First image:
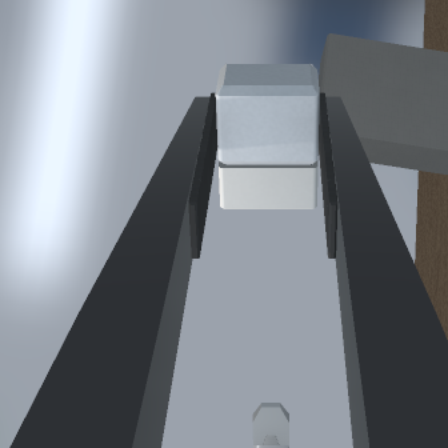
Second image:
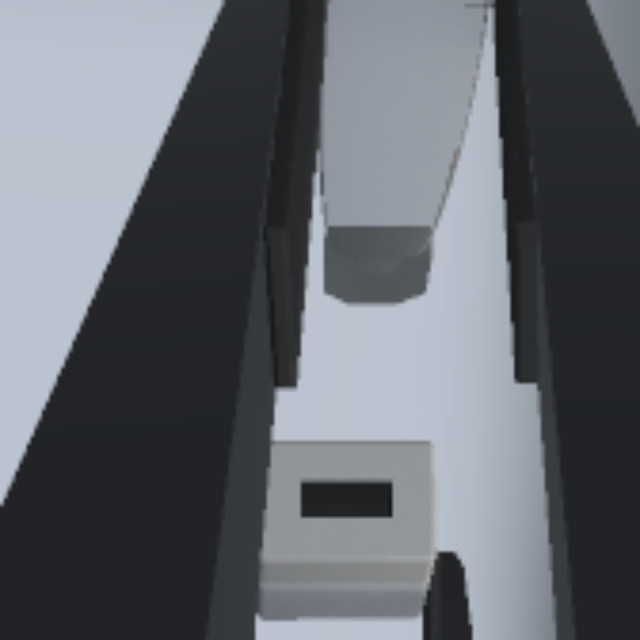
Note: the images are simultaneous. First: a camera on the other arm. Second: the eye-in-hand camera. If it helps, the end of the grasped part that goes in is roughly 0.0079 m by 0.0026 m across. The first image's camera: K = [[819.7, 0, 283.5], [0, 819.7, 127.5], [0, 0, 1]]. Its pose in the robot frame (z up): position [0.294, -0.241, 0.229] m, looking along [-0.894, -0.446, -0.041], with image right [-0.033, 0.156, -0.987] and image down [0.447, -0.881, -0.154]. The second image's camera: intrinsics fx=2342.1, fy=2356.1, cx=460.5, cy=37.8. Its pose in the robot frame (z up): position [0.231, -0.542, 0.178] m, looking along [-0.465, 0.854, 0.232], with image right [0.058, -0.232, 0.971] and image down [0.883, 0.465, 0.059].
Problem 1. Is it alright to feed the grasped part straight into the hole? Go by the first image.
Yes. It's lined up and straight, so guide it straight in.
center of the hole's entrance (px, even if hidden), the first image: [269, 192]
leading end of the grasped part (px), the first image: [270, 404]
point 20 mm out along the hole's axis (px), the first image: [270, 279]
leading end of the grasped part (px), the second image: [372, 296]
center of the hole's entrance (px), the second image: [346, 499]
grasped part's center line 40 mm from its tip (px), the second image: [400, 59]
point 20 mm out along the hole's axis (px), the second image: [354, 433]
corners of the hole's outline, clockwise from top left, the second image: [301, 480], [392, 480], [392, 517], [301, 517]
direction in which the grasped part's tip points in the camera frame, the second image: [-0.08, 0.47, 0.88]
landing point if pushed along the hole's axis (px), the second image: [347, 498]
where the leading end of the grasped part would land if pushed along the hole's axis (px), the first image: [268, 192]
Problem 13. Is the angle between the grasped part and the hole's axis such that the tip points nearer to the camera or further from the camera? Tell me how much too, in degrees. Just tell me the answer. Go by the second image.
0°
